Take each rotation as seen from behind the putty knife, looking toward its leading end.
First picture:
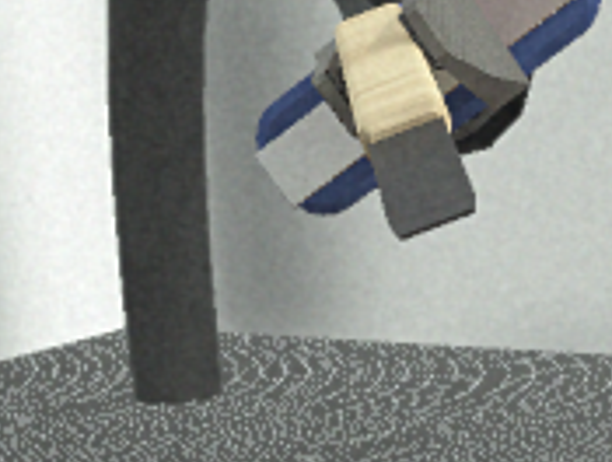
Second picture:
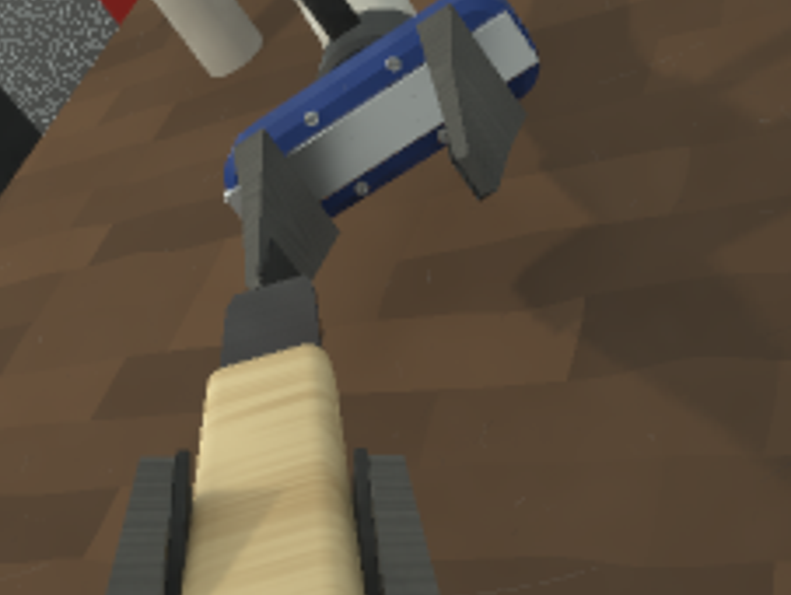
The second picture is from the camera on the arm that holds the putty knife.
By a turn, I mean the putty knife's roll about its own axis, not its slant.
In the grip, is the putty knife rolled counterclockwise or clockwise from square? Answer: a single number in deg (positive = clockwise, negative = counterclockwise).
-16

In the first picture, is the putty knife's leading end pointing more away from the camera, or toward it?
toward
